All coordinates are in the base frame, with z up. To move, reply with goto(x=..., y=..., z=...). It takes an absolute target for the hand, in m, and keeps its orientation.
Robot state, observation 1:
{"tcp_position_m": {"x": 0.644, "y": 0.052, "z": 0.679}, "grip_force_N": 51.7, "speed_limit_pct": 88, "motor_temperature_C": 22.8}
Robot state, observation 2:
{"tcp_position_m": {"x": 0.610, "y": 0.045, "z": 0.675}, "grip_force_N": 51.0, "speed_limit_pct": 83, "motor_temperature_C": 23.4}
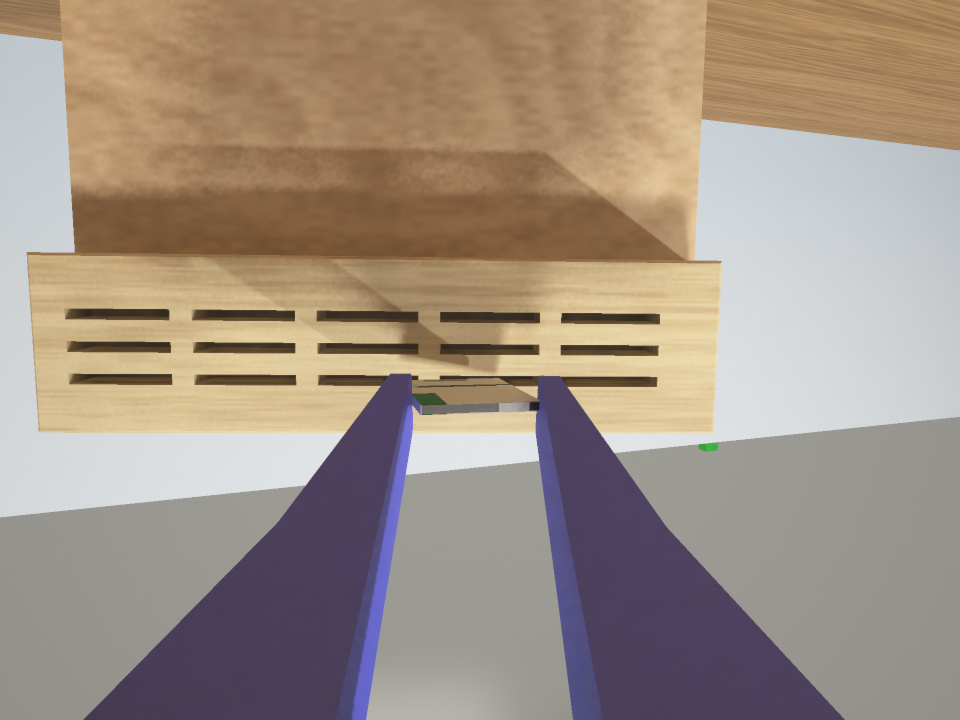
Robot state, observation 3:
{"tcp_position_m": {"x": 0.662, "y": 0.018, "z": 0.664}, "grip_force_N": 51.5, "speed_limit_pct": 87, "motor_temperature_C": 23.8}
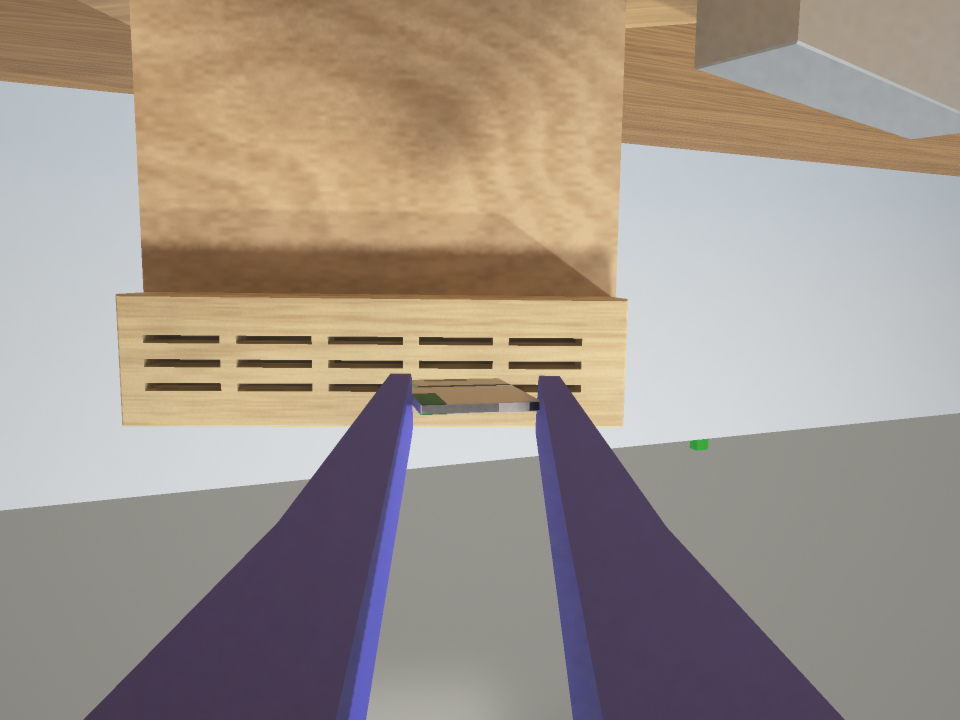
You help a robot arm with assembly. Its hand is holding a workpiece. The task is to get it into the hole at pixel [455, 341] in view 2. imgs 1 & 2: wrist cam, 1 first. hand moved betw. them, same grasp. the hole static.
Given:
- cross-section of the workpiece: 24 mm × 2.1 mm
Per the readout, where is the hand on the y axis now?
0.018
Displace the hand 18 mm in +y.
goto(x=0.662, y=0.036, z=0.664)
